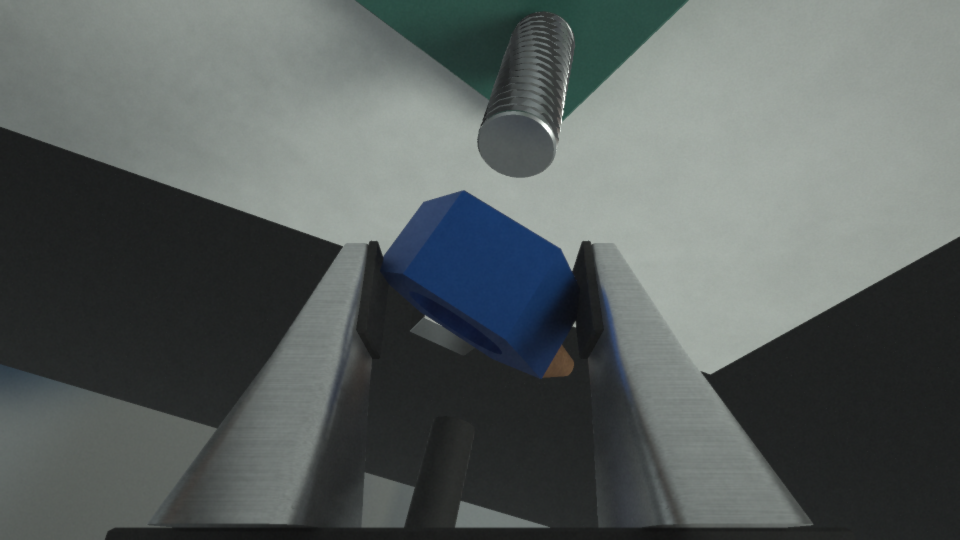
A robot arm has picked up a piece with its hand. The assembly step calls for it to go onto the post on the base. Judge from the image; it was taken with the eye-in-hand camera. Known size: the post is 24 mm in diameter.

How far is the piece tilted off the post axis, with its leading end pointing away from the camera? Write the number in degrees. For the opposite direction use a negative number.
-21.7
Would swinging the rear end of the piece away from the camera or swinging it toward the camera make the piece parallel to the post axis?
toward
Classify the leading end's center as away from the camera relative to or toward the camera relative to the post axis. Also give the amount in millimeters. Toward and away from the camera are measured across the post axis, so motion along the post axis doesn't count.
toward, 2.5 mm
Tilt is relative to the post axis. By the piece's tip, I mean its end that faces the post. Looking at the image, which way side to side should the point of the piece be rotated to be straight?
Left
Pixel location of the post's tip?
(515, 148)
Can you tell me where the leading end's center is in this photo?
(503, 249)
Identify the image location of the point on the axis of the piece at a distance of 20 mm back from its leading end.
(456, 321)
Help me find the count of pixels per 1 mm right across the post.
3.5
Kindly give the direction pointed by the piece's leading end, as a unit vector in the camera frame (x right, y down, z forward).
[0.54, -0.81, 0.25]
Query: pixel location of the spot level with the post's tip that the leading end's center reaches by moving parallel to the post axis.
(528, 143)
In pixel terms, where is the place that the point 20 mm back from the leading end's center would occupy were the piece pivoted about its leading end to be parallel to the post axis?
(487, 322)
